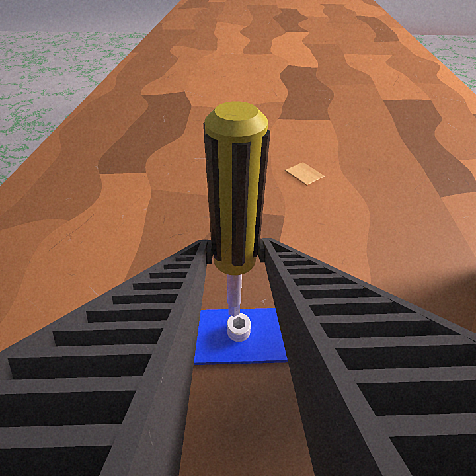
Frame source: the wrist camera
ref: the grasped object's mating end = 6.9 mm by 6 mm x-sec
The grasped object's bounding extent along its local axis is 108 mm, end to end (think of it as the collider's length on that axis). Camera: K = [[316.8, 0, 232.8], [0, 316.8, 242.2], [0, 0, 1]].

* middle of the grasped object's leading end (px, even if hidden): [233, 311]
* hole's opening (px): [238, 323]
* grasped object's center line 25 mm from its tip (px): [234, 283]
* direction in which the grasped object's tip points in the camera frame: [0.00, 0.69, 0.73]
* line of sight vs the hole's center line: 29 deg
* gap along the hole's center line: 10 mm
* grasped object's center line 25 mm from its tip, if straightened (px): [233, 283]
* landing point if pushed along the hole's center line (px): [234, 320]
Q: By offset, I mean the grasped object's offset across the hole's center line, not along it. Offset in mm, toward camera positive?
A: -1 mm
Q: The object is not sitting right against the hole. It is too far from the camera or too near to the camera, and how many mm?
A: Too far from the camera, by 1 mm.
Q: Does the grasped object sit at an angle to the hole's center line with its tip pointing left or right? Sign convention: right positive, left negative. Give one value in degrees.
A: -1
